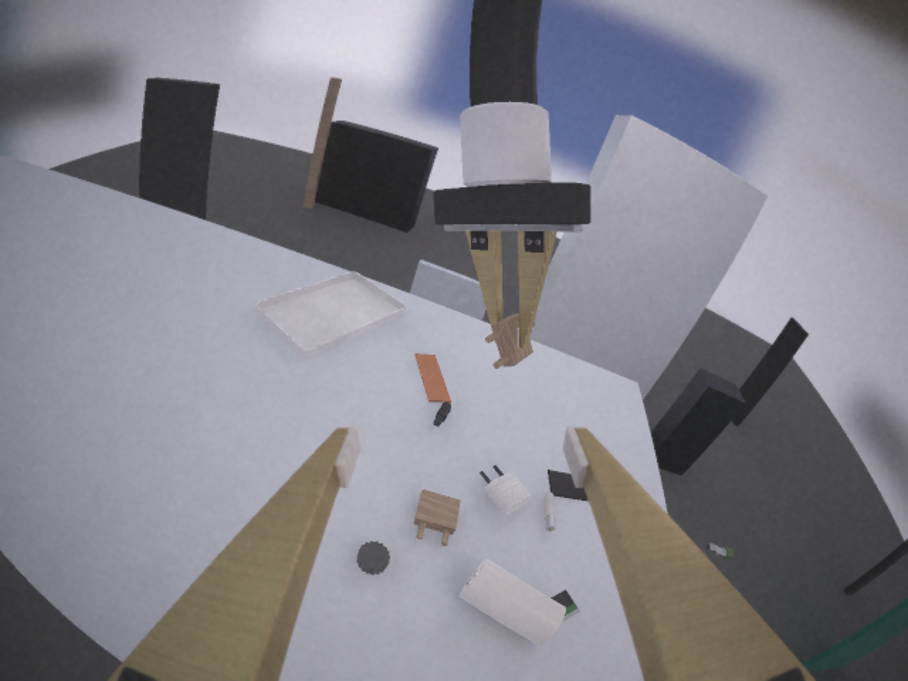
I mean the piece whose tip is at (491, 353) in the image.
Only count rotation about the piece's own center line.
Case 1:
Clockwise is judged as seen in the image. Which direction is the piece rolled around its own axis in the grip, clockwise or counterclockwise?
counterclockwise
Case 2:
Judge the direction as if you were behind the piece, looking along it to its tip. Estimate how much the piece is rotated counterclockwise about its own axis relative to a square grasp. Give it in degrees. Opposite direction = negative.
-15
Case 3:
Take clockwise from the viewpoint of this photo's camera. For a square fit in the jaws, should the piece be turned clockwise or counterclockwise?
clockwise
